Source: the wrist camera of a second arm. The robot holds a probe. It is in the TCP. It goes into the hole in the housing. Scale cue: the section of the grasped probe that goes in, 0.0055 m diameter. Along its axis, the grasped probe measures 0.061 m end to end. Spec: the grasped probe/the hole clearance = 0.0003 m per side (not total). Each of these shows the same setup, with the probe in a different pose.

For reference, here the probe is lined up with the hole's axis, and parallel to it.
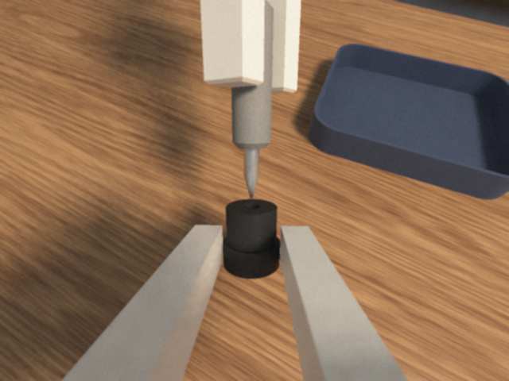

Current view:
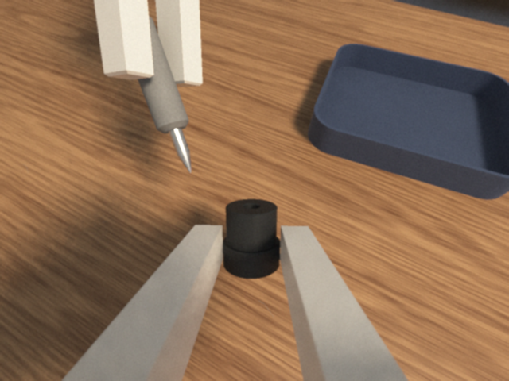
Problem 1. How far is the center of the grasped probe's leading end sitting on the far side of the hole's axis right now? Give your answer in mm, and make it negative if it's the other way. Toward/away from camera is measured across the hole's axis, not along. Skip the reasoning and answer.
20.1

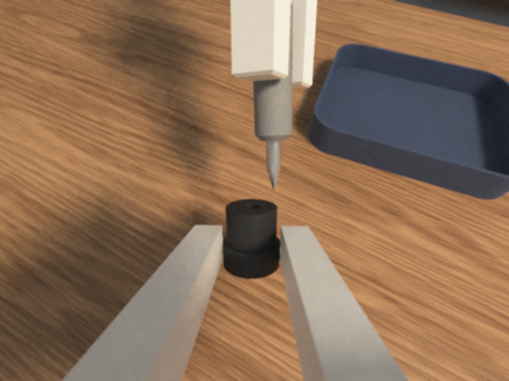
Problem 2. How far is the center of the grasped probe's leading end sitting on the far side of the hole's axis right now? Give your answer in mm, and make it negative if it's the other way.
5.0

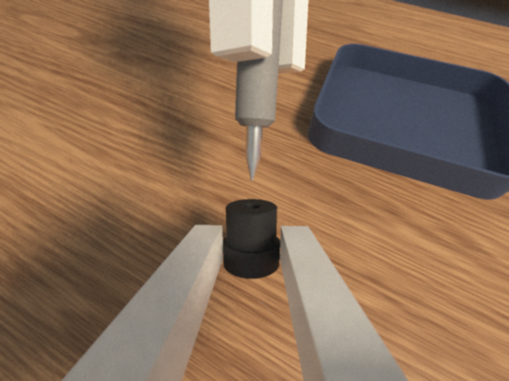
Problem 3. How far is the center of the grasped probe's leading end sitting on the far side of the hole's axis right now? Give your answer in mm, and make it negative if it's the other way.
-2.9

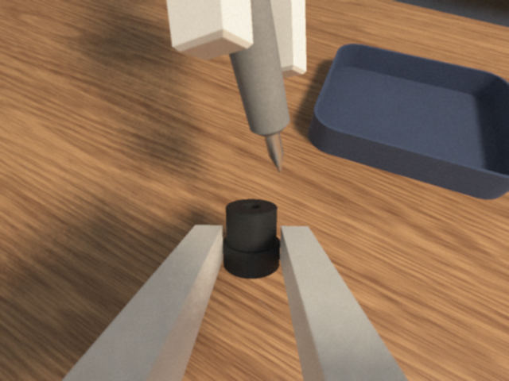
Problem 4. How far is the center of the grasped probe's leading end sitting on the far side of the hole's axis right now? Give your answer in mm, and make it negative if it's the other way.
5.6

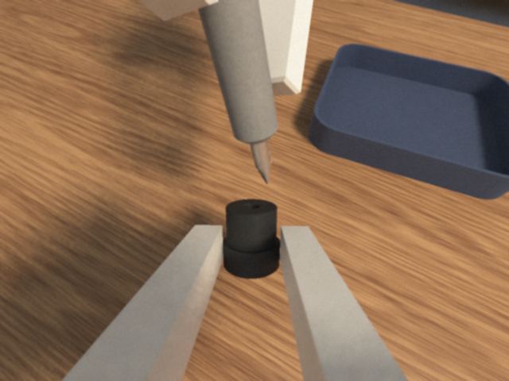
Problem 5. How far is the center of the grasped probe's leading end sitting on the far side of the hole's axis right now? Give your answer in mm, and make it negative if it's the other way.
-4.1

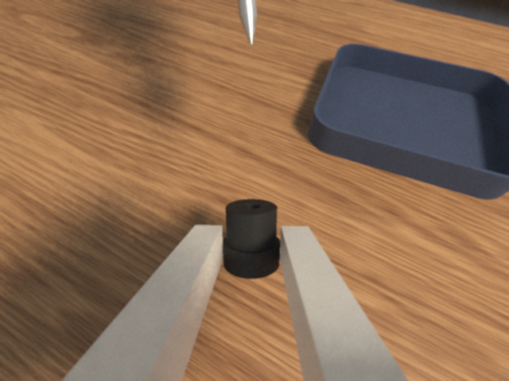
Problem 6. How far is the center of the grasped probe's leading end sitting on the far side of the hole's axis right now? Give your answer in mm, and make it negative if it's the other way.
-0.1

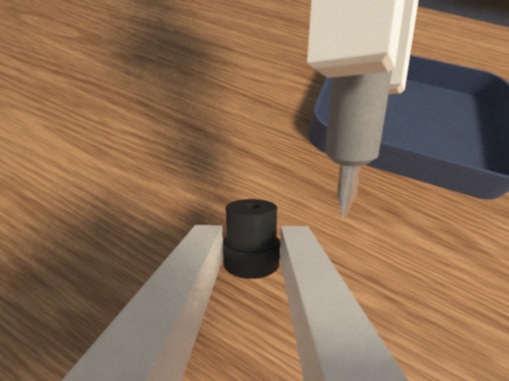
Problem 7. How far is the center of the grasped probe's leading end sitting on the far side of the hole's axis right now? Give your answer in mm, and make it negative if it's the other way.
-12.8
